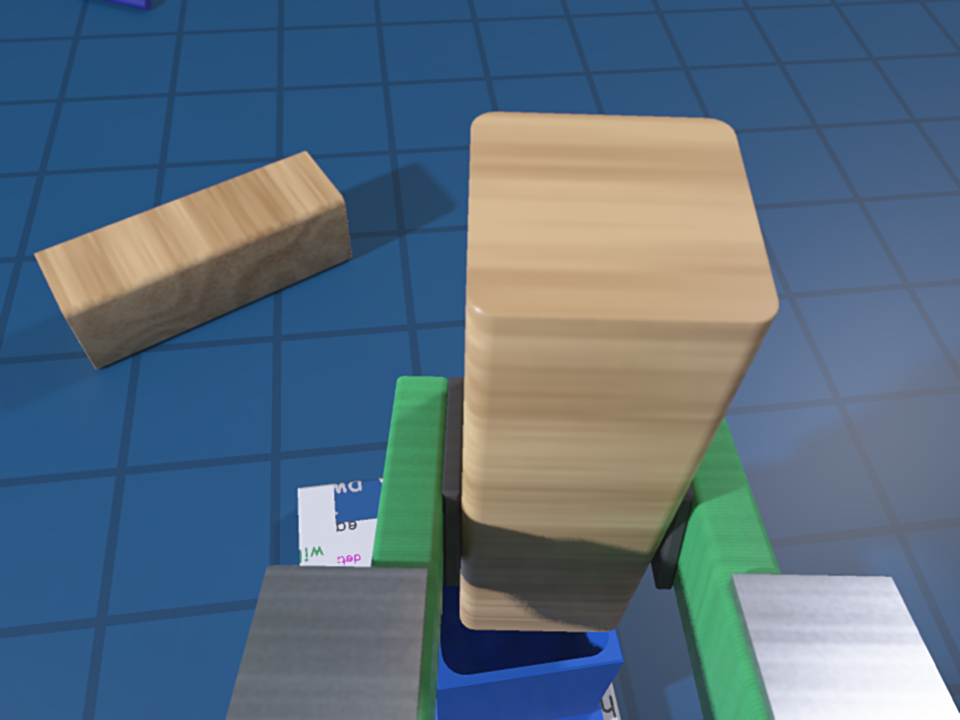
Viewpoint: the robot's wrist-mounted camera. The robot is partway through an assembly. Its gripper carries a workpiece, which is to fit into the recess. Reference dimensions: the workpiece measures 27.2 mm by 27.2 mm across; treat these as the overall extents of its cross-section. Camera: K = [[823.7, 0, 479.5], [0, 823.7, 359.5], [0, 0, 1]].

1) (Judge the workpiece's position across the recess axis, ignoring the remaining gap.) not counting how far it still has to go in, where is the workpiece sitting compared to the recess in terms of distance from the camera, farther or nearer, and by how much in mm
farther, 1.5 mm

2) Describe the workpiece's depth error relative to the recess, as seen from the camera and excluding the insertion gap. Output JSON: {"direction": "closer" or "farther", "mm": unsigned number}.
{"direction": "farther", "mm": 1.5}

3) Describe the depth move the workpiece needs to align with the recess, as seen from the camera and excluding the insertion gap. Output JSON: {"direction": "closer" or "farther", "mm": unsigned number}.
{"direction": "closer", "mm": 1.5}

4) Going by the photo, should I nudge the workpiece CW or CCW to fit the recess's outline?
Nudge it 9° CCW.

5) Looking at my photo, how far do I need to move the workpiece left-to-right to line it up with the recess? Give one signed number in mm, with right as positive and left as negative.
-3.0 mm

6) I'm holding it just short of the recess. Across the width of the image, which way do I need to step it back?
To the left.

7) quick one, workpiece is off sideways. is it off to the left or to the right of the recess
to the right
